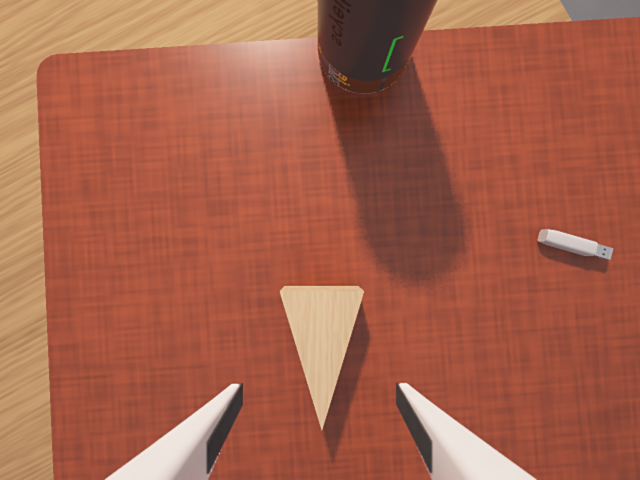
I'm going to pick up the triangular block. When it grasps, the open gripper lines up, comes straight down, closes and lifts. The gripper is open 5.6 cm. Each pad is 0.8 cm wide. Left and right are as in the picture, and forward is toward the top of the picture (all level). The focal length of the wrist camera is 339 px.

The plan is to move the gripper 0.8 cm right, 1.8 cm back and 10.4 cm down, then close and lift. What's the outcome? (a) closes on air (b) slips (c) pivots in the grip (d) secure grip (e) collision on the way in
d

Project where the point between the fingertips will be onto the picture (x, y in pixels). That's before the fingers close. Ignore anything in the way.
[331, 355]

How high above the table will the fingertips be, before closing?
1.3 cm

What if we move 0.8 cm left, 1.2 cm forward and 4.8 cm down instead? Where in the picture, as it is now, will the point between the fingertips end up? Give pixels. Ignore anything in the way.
[303, 330]

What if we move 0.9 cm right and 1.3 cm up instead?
[345, 410]

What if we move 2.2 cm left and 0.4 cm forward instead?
[260, 383]

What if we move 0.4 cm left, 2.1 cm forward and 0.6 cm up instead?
[308, 340]

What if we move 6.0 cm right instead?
[483, 393]

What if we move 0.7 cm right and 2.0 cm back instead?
[339, 448]

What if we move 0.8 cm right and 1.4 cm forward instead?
[340, 355]
